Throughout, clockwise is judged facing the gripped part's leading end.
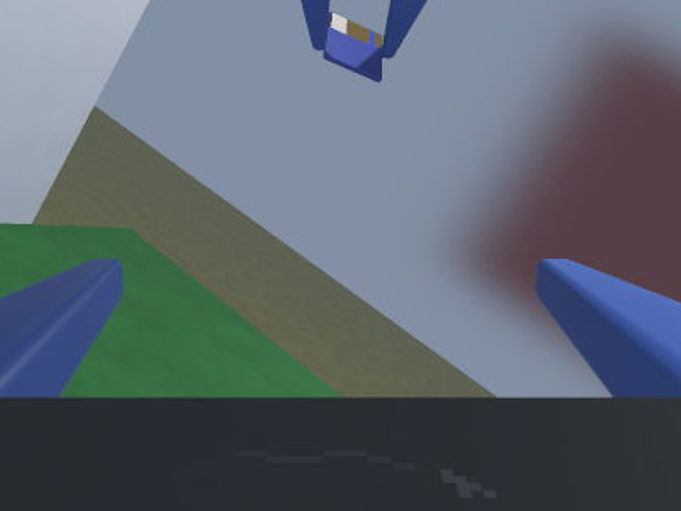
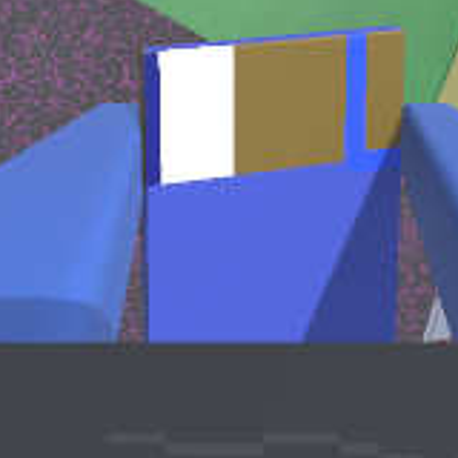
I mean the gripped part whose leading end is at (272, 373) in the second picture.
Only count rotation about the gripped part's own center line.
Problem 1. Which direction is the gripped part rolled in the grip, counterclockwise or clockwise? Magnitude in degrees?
clockwise, 19°
